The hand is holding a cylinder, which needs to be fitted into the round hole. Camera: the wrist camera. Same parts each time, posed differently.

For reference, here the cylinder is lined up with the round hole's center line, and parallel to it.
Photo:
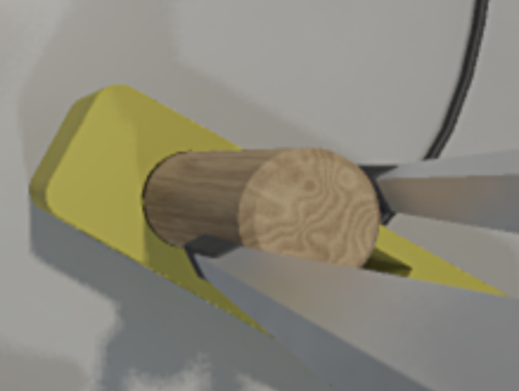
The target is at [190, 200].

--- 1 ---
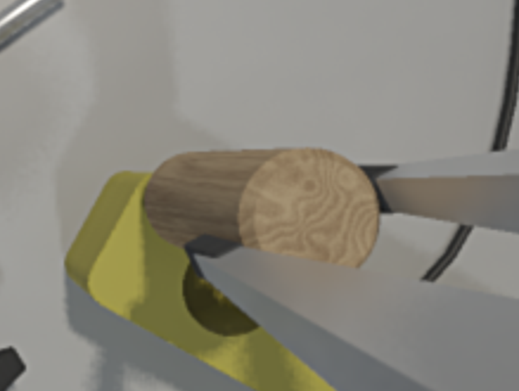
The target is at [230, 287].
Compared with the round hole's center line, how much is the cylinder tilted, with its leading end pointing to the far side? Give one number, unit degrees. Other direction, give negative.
0
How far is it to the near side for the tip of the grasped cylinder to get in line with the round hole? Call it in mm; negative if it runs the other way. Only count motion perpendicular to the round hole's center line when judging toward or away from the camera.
-19

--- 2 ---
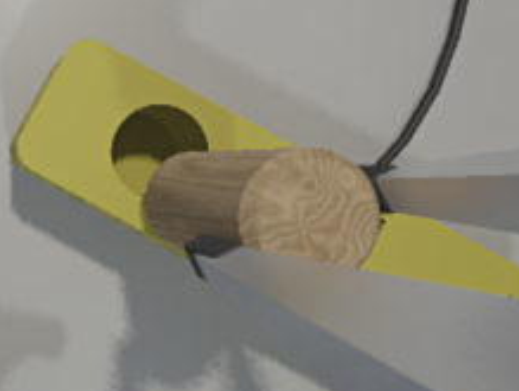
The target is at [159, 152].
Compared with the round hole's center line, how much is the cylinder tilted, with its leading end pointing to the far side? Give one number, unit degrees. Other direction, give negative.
-3
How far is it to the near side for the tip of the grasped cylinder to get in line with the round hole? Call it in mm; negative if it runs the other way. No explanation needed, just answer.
+8

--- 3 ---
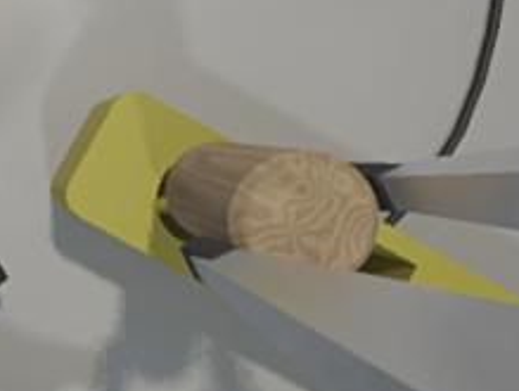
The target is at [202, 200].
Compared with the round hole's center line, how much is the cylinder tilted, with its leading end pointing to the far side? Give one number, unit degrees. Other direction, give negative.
+5
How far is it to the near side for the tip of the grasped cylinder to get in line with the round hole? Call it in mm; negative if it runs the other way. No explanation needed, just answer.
-2
